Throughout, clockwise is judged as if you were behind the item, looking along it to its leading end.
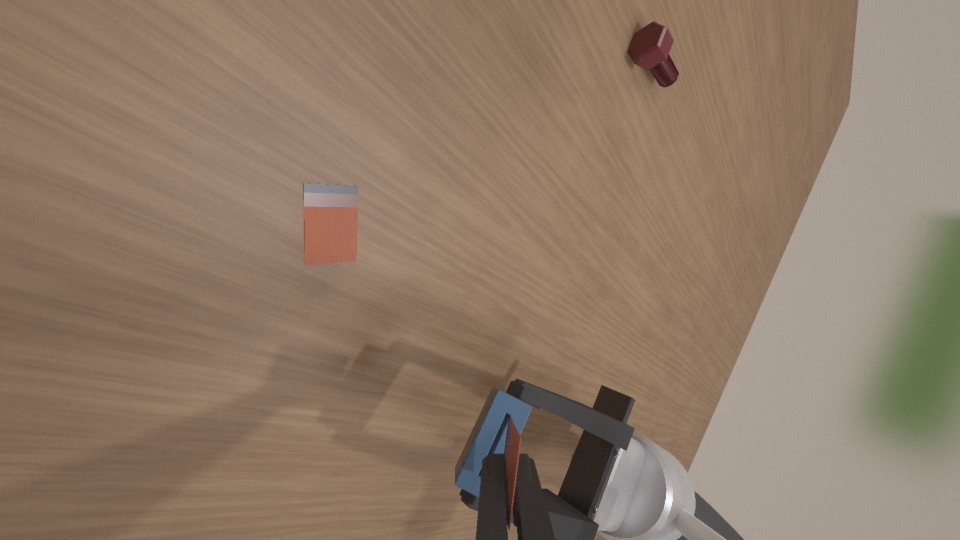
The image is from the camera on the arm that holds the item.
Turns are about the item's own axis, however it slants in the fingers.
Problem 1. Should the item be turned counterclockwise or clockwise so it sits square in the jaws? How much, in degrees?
Counterclockwise, 8 degrees
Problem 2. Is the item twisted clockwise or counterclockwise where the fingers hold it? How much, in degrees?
Clockwise, 8 degrees
